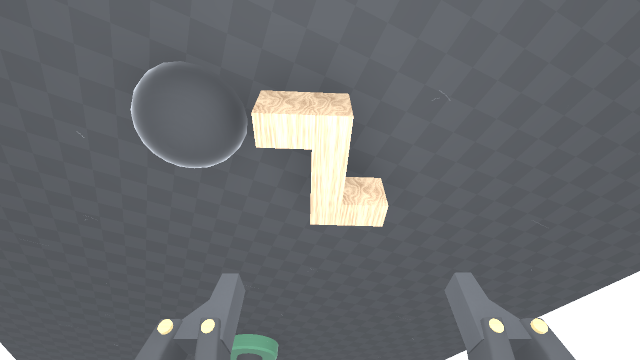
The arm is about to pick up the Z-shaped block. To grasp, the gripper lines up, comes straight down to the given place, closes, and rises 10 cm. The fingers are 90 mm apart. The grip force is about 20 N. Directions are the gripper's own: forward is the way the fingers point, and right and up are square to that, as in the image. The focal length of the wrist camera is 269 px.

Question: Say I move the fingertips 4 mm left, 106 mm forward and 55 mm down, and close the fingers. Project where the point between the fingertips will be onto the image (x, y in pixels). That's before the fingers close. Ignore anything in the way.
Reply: (329, 201)

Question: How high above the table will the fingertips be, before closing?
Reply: 4 mm

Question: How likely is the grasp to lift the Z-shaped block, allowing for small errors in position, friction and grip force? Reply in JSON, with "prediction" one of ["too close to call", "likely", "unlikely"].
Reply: {"prediction": "too close to call"}

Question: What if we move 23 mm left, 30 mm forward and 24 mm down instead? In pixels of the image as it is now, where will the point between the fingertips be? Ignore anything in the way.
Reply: (299, 254)

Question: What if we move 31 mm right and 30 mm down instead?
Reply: (404, 312)
